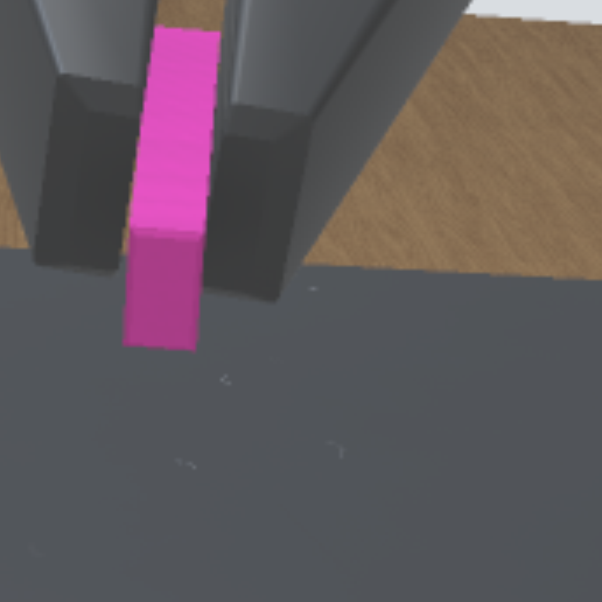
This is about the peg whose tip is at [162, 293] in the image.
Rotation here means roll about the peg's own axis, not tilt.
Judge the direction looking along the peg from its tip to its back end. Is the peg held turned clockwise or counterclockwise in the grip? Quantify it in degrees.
counterclockwise, 4.8°
